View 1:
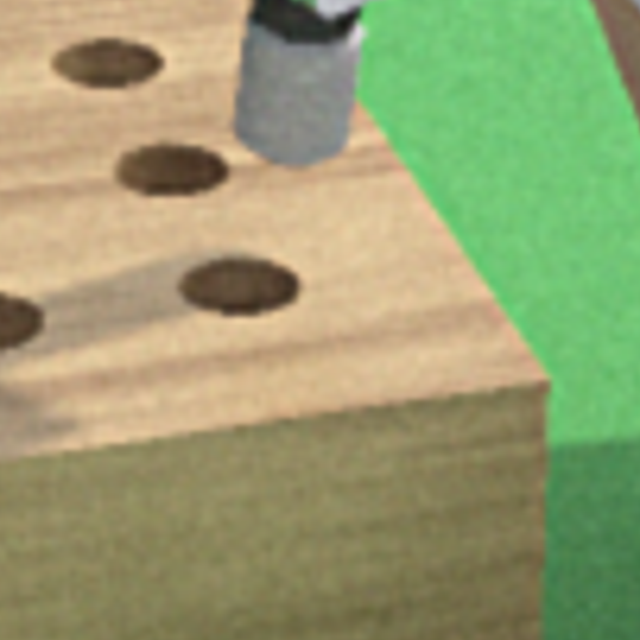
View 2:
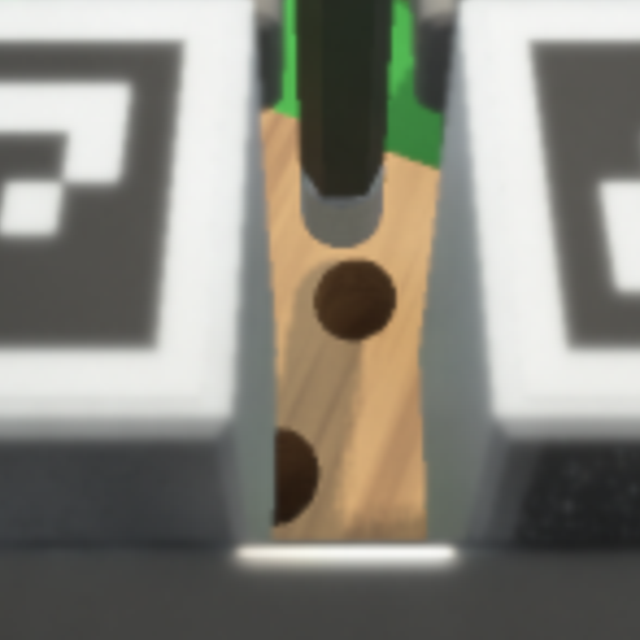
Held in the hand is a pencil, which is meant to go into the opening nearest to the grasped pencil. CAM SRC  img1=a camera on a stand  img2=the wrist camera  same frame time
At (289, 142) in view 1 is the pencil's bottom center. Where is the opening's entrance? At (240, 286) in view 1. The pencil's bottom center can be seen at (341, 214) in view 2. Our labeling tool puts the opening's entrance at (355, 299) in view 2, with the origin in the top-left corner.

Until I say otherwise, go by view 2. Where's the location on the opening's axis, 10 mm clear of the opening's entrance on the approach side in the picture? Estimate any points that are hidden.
(341, 256)

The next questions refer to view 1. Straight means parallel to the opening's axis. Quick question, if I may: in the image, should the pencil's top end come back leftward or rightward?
It should come back 5° leftward.

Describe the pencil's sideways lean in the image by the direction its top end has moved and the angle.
Right, 5°

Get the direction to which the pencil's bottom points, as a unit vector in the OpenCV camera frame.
[-0.14, 0.85, 0.51]

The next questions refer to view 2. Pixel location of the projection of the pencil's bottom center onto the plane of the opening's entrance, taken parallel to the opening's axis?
(354, 256)

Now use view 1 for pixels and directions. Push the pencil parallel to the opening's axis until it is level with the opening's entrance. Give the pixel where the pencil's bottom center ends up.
(288, 266)

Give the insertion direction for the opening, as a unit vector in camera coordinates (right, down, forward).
[-0.04, 0.91, 0.42]

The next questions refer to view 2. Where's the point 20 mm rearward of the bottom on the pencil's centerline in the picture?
(342, 112)

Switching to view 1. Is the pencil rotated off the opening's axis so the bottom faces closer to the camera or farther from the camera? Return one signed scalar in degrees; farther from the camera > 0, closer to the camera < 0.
6

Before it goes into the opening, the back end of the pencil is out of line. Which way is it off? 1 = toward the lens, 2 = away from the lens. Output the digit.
1

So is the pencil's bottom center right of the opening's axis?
yes

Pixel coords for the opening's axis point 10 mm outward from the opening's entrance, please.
(241, 161)

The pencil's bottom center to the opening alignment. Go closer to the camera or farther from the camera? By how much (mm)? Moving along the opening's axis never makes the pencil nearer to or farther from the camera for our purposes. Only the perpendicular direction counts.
3.1 mm closer

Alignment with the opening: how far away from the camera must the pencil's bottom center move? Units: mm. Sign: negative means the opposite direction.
-3.1

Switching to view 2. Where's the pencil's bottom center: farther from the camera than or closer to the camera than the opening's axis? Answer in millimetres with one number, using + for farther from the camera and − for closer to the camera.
4.4

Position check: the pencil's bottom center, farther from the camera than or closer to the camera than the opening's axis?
farther
